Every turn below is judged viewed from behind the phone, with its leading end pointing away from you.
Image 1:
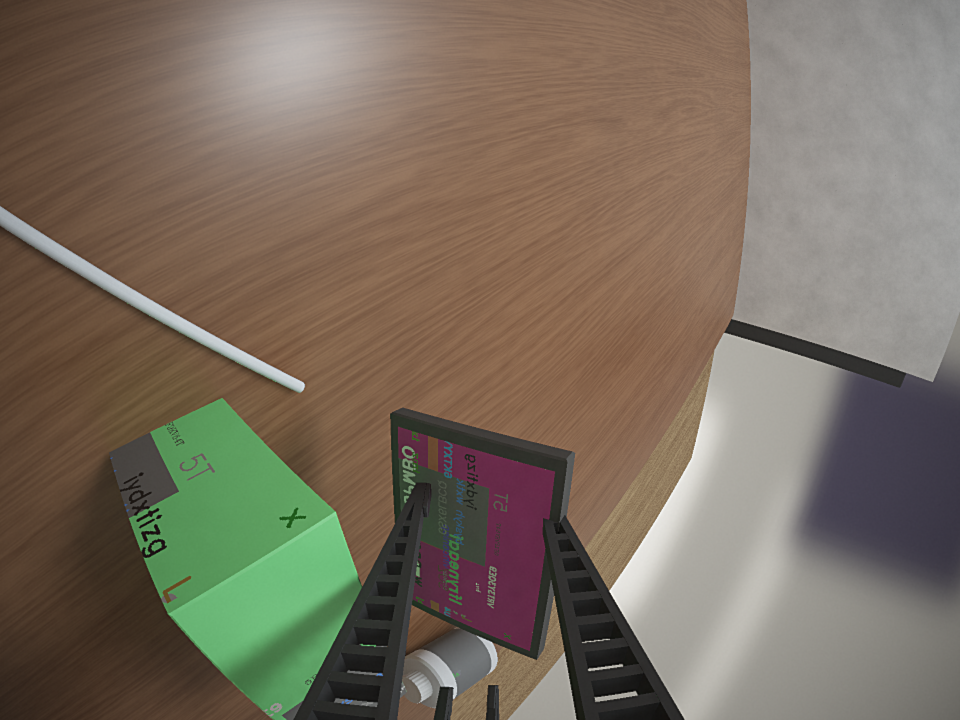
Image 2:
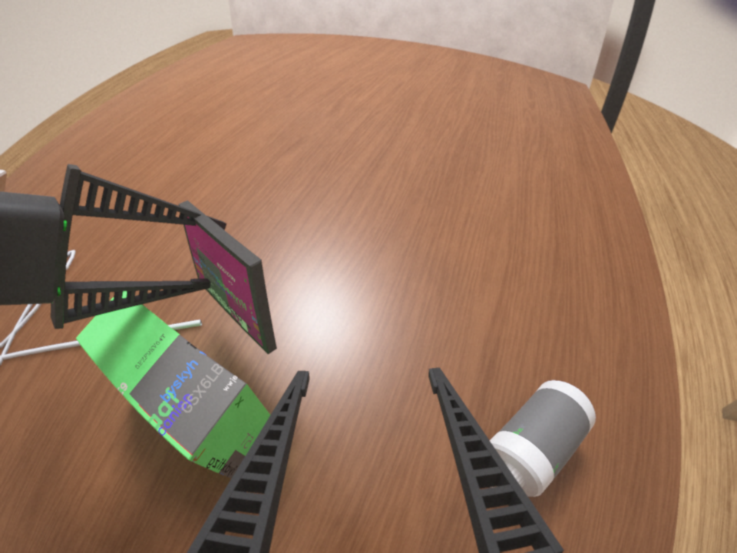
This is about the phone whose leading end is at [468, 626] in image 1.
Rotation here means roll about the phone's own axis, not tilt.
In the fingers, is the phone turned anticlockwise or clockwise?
Clockwise

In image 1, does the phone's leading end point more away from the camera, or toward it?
Away

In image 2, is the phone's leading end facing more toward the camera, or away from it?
Toward
